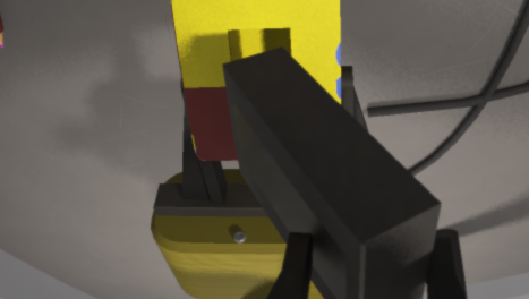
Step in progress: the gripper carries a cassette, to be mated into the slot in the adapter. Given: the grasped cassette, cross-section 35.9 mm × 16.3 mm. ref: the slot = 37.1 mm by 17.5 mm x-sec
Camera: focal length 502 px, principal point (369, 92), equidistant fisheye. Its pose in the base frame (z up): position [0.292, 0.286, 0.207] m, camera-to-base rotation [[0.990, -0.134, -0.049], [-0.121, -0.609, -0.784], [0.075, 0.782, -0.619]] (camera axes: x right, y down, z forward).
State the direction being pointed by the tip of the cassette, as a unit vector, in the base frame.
[-0.51, -0.17, -0.84]
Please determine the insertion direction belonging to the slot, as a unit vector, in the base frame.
[-0.05, -0.40, -0.92]
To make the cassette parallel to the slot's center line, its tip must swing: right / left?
right
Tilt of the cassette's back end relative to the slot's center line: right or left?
right
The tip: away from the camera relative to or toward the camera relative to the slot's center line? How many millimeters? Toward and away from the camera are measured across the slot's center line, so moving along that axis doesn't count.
away, 0.5 mm
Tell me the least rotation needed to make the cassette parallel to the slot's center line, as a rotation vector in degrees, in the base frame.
[-11, -25, 12]
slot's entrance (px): (263, 89)
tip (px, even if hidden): (258, 112)
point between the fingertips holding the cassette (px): (369, 241)
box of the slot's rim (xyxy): [227, 27, 297, 143]
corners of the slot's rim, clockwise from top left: (227, 29), (290, 27), (297, 142), (241, 143)
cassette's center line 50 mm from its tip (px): (358, 239)
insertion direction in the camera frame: [-0.07, -0.47, 0.88]
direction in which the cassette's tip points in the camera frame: [-0.55, -0.49, 0.68]
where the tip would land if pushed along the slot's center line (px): (263, 90)
